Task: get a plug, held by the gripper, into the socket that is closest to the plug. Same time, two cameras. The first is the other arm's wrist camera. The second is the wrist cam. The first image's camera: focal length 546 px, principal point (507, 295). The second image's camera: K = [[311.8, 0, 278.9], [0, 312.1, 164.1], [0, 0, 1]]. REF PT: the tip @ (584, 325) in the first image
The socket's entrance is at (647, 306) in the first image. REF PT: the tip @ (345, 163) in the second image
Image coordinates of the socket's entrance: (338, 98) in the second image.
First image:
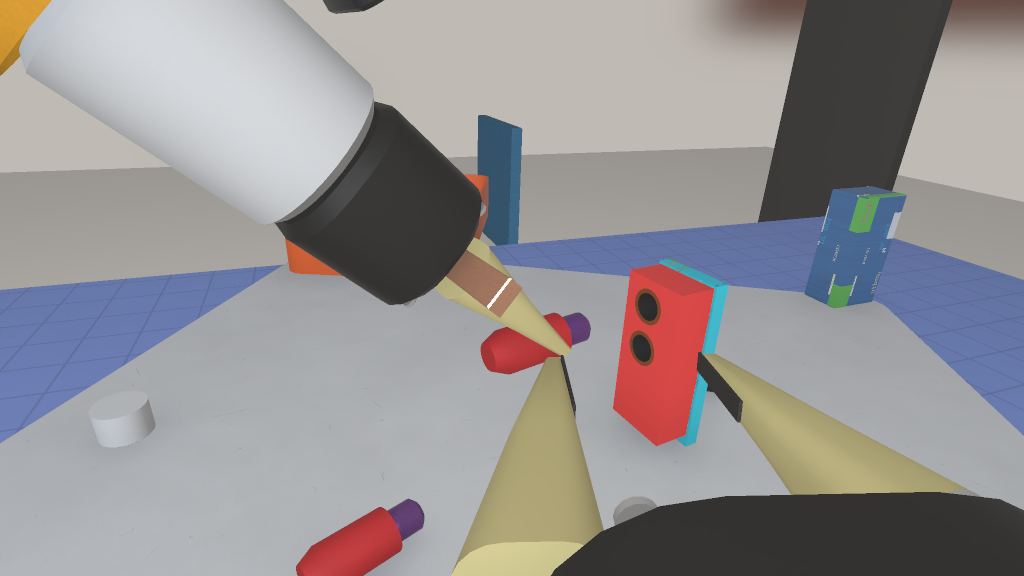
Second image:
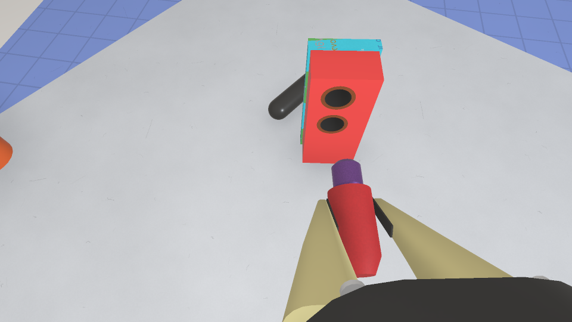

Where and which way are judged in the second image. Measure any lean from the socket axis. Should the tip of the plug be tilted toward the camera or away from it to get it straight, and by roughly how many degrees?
Away from the camera, 3.3°

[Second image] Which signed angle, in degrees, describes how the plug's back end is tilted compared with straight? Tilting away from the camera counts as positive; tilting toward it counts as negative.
+3.3°

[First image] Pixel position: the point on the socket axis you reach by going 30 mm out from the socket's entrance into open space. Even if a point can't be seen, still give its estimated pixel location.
(596, 318)

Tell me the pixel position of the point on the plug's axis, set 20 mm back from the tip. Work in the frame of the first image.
(547, 337)

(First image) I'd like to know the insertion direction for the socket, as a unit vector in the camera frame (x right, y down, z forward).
[0.88, -0.17, 0.44]

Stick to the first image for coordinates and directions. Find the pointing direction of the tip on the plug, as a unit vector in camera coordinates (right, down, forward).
[0.85, -0.23, 0.46]

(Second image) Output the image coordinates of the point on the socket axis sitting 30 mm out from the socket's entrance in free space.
(341, 147)

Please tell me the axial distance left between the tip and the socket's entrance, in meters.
0.0380

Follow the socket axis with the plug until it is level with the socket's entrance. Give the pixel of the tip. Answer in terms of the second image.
(340, 99)

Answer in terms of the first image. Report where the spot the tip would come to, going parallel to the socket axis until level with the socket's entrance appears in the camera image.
(649, 310)

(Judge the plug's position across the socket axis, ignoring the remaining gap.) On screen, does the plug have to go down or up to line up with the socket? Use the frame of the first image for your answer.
Up

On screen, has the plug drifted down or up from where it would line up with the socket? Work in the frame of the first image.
Down
